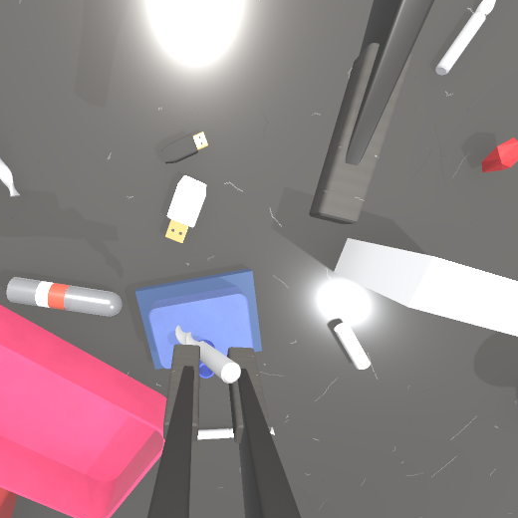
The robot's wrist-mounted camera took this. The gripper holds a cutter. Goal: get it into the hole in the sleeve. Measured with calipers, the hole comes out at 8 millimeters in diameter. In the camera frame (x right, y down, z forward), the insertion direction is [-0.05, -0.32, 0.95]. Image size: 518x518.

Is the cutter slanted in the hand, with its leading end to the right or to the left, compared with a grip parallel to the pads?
left
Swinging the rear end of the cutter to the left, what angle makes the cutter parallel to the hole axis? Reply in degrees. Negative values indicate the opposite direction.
18
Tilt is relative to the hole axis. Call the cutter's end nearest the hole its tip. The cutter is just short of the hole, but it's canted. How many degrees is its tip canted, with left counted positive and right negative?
+18°
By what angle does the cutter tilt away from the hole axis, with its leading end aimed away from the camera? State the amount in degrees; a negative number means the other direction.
11
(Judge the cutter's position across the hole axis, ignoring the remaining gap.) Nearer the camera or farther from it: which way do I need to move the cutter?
Farther from it.
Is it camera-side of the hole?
Yes.
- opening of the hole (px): (206, 370)
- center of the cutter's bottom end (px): (178, 331)
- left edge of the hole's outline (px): (199, 371)
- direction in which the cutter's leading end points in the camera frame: [-0.36, -0.13, 0.92]
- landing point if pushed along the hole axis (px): (178, 330)
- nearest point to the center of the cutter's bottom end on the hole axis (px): (206, 372)
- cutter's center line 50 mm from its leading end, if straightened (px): (173, 384)
